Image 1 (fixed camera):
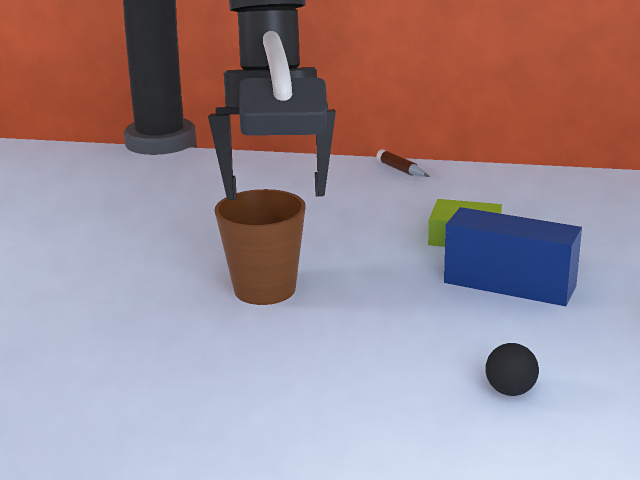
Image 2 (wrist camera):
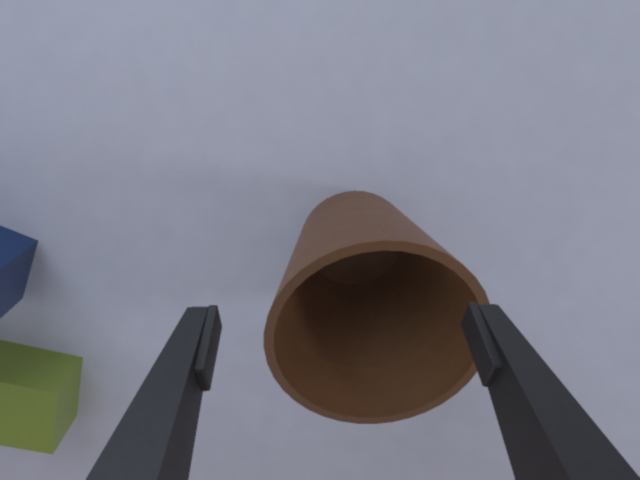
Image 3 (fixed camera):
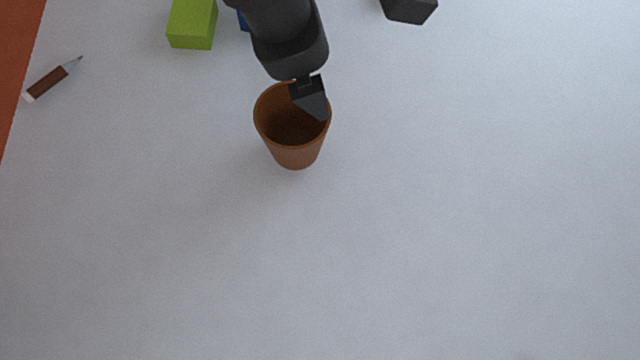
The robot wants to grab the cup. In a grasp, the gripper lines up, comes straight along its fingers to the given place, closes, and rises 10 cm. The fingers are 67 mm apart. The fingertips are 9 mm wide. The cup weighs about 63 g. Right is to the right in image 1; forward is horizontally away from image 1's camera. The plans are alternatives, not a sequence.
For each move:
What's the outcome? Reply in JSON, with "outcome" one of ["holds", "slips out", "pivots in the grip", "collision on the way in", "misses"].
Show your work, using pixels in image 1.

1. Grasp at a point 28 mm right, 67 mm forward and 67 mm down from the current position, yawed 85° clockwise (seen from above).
Open fingertips: (308, 218) and (315, 248)
Their height above the table: 37 mm
Way in: clear.
Between the pads: nothing. They close 10 mm to the side of it.
Answer: {"outcome": "misses"}

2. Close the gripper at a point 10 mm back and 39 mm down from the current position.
Open fingertips: (238, 245) and (317, 242)
Their height above the table: 65 mm
Way in: a finger hits the cup at (234, 222).
Answer: {"outcome": "collision on the way in"}
